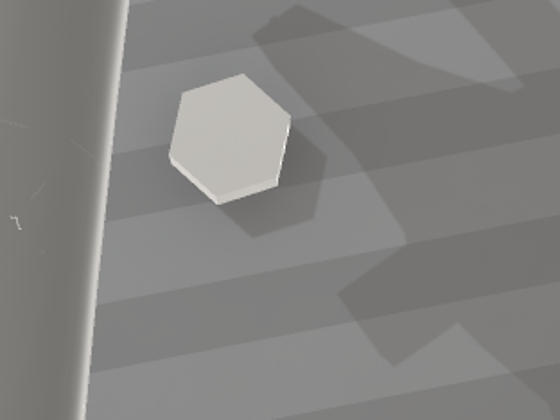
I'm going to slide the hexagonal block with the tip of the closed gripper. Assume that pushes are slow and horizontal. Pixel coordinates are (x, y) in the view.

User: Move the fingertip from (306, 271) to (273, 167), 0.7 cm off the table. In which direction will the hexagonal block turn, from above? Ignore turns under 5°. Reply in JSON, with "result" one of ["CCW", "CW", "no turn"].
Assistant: {"result": "CCW"}
